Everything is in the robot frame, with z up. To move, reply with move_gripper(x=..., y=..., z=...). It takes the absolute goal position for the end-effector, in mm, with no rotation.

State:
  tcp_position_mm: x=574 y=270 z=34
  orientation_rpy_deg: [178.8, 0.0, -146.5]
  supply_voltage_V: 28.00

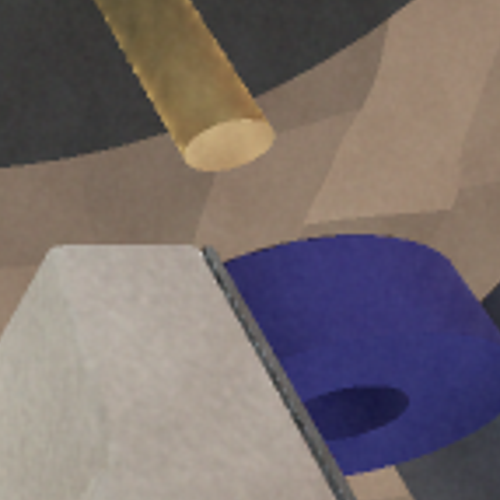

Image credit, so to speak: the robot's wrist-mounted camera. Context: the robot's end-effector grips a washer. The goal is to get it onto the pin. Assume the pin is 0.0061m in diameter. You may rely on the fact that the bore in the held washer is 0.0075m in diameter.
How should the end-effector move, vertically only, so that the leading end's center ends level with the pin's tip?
move_gripper(x=574, y=270, z=23)
